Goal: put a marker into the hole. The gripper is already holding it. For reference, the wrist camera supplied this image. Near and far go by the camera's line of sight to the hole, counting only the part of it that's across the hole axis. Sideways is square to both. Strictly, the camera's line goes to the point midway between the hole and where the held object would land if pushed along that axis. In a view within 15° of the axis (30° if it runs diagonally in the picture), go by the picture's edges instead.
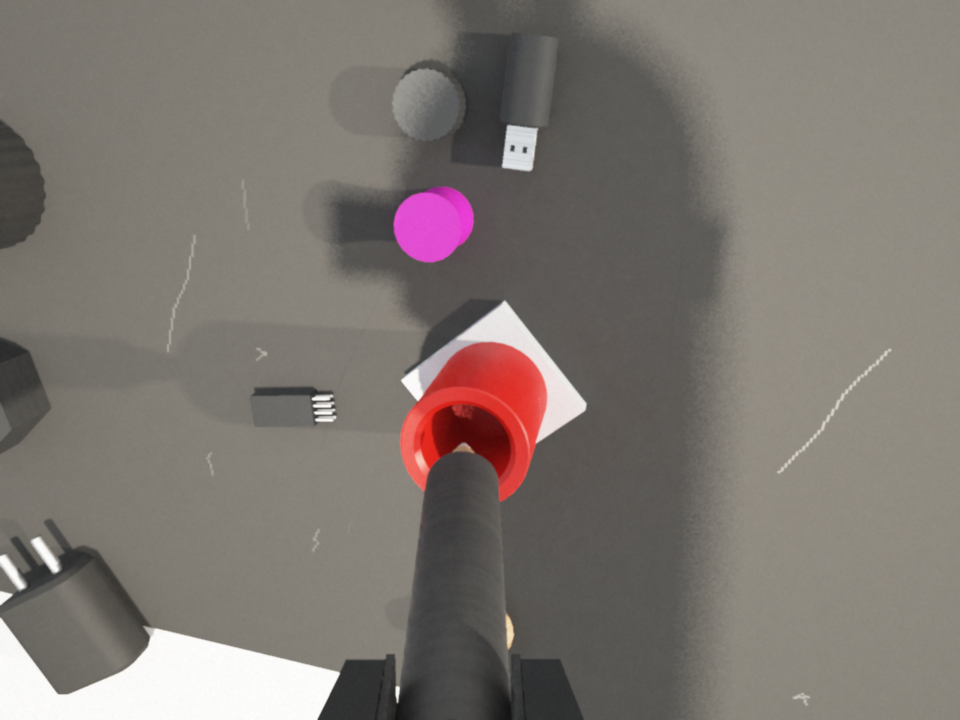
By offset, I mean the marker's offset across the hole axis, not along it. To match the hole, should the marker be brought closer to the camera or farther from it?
Farther

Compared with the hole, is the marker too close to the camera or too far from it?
Too close

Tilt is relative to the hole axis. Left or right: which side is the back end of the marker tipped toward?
Right

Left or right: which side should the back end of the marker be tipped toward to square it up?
Left
